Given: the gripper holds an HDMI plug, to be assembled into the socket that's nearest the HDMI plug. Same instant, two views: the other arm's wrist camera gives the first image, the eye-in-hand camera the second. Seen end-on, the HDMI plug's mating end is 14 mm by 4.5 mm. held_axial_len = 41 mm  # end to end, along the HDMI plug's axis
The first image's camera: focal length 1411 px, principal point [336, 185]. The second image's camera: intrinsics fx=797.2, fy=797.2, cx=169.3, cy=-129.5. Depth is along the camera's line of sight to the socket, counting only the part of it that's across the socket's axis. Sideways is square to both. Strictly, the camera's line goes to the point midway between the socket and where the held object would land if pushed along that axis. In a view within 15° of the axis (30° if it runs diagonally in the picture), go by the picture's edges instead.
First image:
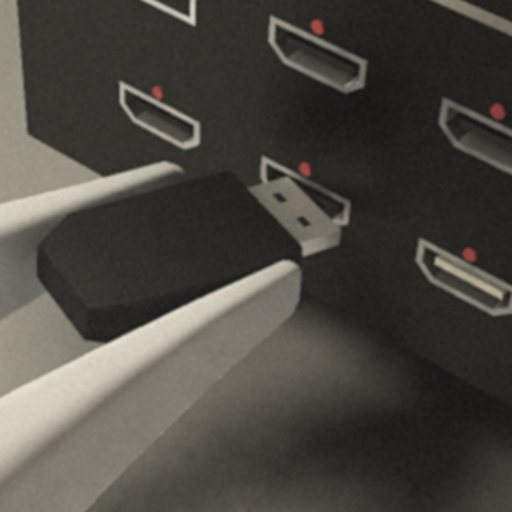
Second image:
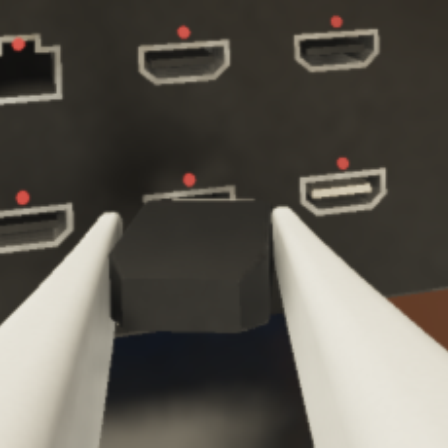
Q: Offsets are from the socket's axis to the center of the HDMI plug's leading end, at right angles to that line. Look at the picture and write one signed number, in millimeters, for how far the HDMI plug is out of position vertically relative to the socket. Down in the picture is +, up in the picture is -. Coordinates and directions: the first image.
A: +3.0 mm
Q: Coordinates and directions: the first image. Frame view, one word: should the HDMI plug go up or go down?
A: up
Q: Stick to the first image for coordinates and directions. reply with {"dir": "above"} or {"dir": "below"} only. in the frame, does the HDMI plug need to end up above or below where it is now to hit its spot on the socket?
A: {"dir": "above"}
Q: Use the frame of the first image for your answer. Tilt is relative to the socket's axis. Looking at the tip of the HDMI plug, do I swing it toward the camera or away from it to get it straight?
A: Away
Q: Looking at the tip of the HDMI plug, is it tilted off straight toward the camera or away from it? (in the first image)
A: Toward
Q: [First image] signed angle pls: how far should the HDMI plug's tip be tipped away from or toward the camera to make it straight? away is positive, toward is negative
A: +5.1°
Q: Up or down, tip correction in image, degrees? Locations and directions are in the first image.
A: Up 20.4°
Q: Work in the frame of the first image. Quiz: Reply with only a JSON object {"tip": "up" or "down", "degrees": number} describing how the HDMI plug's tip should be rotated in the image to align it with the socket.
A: {"tip": "up", "degrees": 20.4}
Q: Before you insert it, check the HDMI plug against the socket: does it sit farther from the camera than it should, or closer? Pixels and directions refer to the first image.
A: Closer
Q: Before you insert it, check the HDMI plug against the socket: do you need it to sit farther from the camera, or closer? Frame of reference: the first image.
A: Farther
